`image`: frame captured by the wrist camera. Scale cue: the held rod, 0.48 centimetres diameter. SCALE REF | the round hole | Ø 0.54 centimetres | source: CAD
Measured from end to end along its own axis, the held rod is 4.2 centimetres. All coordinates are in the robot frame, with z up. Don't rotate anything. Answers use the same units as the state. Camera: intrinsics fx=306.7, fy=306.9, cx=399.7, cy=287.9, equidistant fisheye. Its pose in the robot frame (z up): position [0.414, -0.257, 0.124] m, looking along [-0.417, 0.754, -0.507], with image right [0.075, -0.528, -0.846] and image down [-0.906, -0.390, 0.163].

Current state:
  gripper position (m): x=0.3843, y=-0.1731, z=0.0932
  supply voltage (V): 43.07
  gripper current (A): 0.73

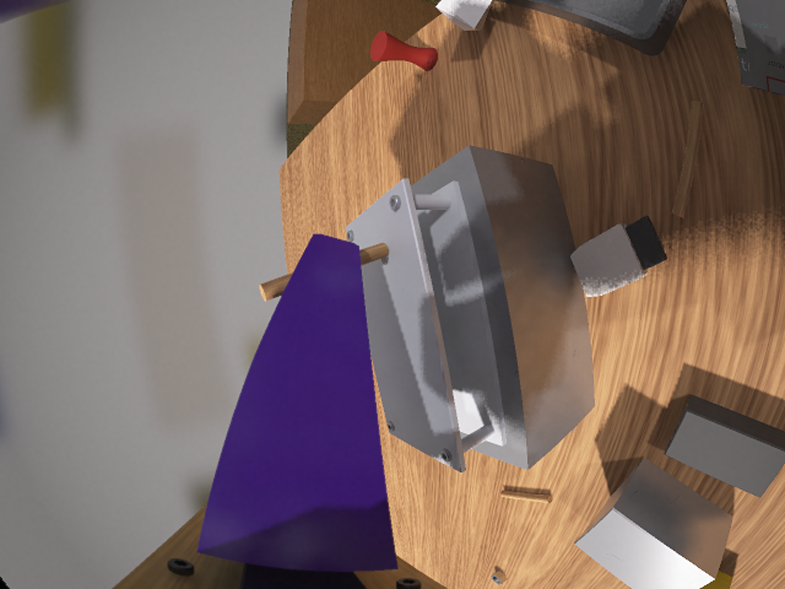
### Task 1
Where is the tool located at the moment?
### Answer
x=0.3843, y=-0.1731, z=0.0932
